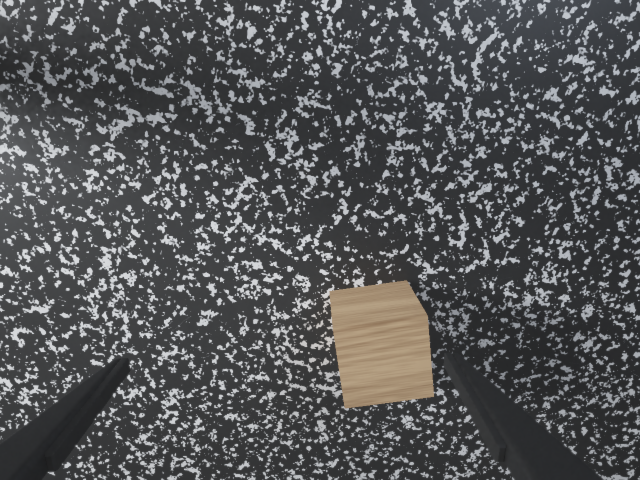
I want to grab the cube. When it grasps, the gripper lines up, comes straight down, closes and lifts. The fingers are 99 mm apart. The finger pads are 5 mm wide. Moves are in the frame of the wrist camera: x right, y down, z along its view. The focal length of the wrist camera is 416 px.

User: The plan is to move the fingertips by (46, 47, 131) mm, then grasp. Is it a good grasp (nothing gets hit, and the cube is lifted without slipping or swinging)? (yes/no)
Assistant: yes

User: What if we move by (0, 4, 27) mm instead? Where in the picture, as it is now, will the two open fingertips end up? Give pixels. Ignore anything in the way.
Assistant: (162, 354) and (422, 350)

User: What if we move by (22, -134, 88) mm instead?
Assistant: (247, 60) and (434, 58)
